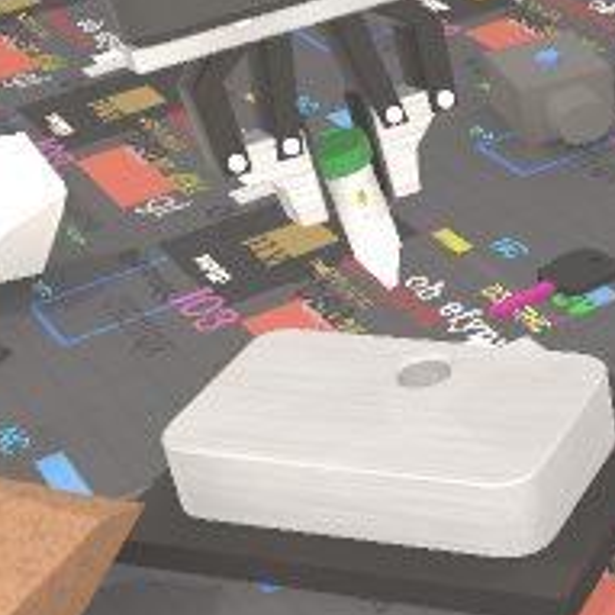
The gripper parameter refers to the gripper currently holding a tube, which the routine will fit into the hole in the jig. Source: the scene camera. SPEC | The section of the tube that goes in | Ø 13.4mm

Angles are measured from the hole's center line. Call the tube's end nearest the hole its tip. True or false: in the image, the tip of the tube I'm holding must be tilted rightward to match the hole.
False

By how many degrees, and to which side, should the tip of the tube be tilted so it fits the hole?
8° to the left

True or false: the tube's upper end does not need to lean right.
false

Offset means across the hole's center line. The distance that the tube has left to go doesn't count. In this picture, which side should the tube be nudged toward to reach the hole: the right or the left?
It should be nudged toward the right.
